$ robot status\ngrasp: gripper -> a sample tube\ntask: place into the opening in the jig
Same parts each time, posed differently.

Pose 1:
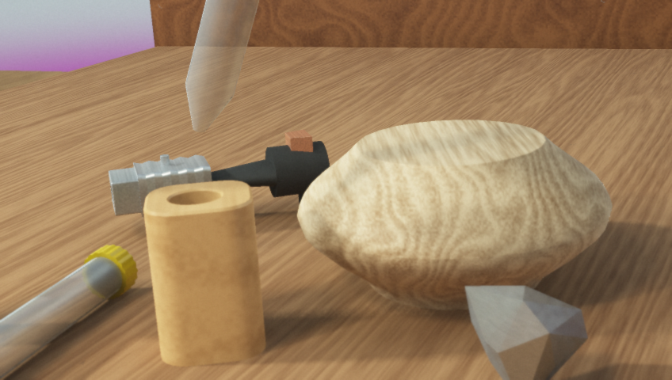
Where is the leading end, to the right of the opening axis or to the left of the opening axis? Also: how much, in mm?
3 mm right

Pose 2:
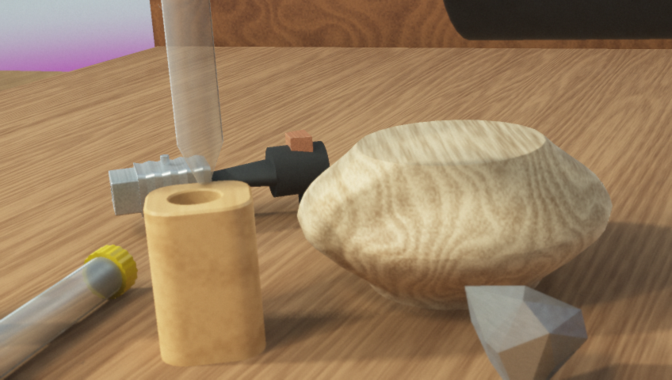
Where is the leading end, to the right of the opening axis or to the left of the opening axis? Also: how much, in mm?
3 mm right

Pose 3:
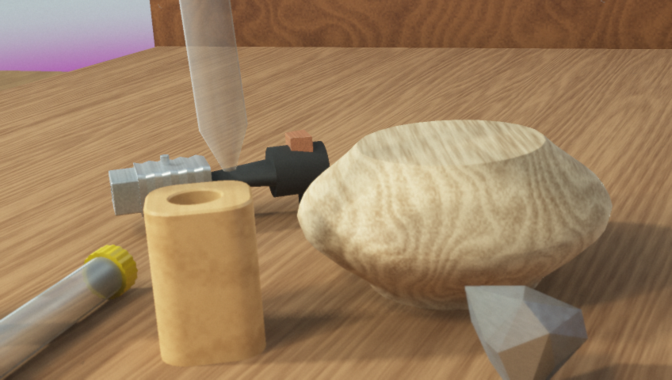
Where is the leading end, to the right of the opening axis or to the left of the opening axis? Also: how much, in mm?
10 mm right

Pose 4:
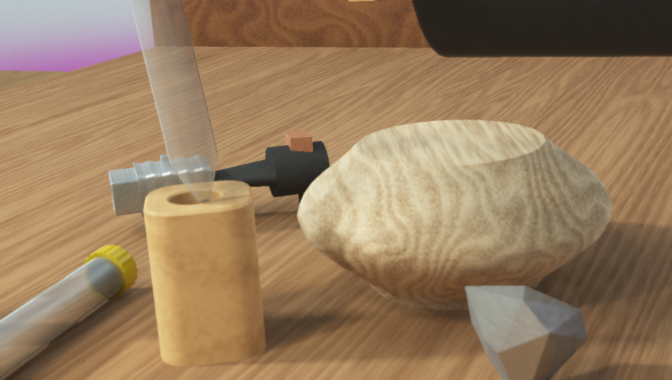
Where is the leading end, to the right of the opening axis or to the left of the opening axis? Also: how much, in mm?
2 mm right

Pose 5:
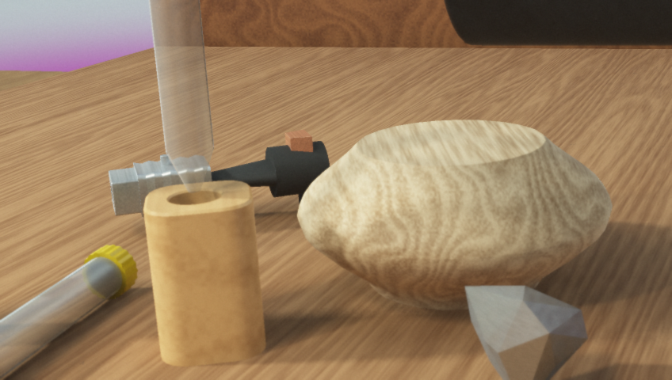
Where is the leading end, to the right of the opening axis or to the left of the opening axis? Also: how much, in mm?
0 mm

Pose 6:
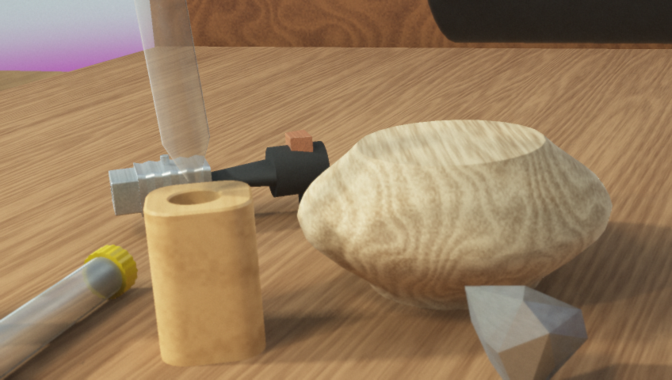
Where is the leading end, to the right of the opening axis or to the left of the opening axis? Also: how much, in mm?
0 mm

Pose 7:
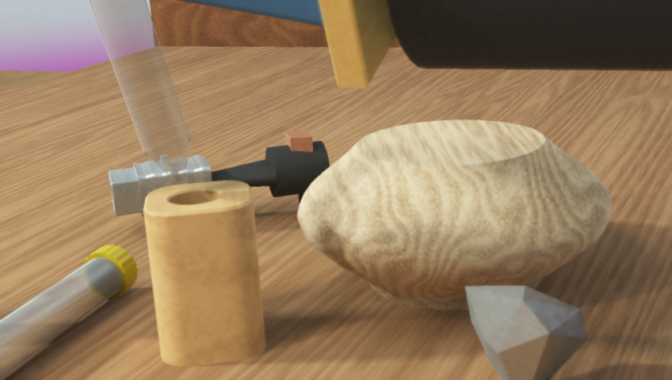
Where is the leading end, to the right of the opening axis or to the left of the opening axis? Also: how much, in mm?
4 mm left

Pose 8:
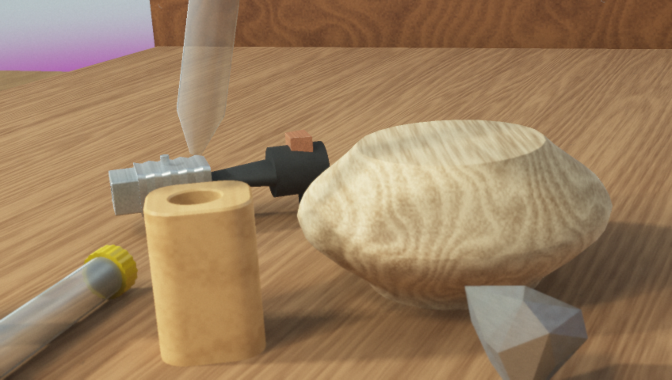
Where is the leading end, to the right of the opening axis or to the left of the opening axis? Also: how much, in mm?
1 mm right
